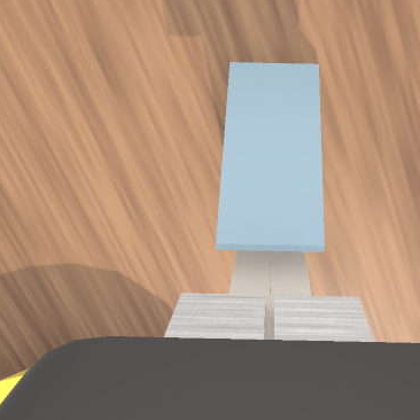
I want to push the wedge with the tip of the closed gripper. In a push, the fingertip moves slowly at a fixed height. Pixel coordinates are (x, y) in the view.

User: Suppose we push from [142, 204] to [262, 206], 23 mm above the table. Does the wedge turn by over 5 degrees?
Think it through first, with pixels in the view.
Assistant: In the view, it goes mostly right.
The center of mass is at [272, 163]. Projected to the push's height, it's at [271, 171].
The push's line passes below the center of mass.
Pushing right, below the center of mass, turns it counterclockwise.
Answer: Yes.
